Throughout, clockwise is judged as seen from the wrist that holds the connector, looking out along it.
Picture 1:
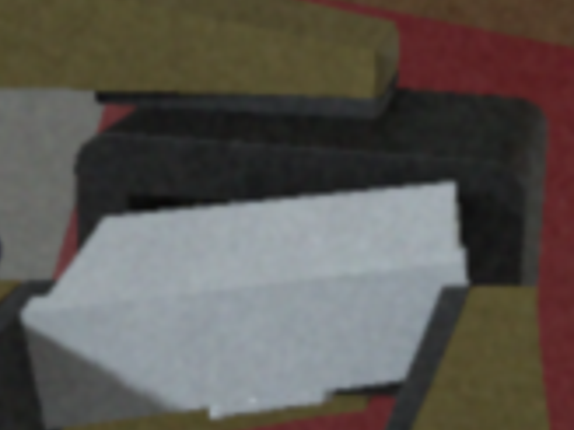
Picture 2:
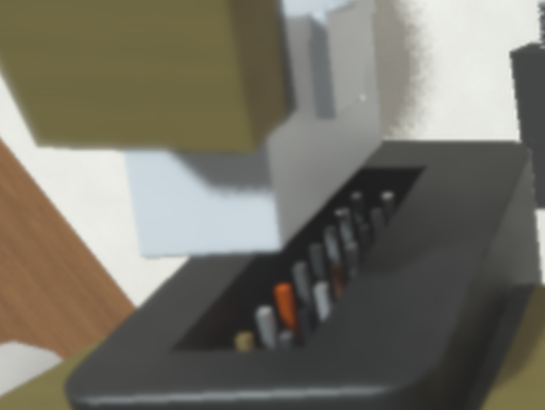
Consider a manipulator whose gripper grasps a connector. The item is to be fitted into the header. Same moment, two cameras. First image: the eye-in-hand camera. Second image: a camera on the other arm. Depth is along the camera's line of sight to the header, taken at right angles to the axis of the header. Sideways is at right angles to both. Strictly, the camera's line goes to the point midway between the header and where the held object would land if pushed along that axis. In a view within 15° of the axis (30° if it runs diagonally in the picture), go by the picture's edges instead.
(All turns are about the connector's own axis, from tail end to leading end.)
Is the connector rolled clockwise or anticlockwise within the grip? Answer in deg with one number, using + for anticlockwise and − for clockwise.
3
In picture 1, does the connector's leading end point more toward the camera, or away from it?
away
